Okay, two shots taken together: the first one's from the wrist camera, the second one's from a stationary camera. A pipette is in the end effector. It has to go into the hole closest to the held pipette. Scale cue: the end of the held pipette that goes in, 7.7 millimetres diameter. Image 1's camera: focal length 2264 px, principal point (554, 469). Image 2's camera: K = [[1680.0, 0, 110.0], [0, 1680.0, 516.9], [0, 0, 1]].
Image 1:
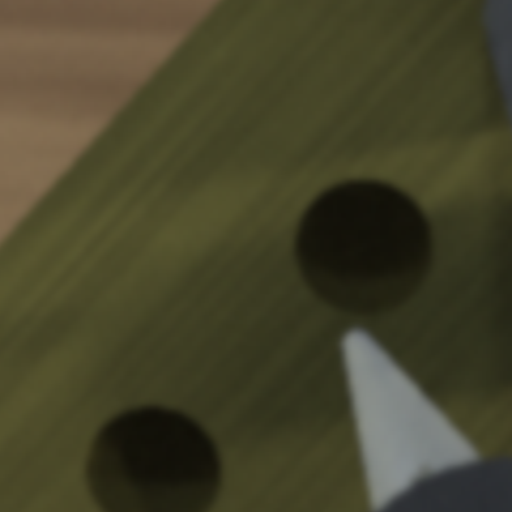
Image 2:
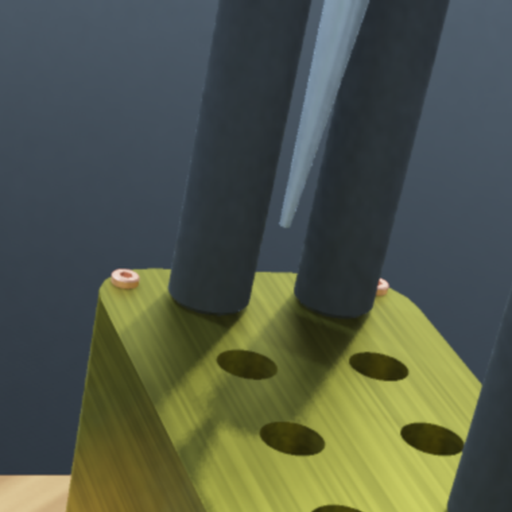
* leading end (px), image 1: (357, 344)
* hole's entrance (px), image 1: (364, 247)
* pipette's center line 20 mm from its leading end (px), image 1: (403, 435)
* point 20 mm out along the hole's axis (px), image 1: (357, 311)
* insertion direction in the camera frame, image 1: [-0.06, -0.29, 0.96]
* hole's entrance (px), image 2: (247, 364)
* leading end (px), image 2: (284, 226)
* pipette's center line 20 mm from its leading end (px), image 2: (322, 88)
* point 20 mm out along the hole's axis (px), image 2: (272, 243)
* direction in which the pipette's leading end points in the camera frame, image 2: [-0.22, 0.88, 0.43]
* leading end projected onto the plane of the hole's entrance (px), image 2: (254, 367)
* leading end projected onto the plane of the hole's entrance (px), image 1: (365, 265)
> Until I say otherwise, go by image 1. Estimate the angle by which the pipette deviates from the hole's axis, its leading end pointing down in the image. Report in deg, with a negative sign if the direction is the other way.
0
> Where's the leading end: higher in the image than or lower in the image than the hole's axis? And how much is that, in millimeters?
1.3 mm lower
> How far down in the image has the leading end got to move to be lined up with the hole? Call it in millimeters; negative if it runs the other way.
-1.3
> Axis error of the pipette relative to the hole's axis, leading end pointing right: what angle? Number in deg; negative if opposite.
-8
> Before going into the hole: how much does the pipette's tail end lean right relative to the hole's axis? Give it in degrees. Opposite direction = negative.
8
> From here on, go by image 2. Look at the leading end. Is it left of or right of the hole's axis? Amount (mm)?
1.2 mm right
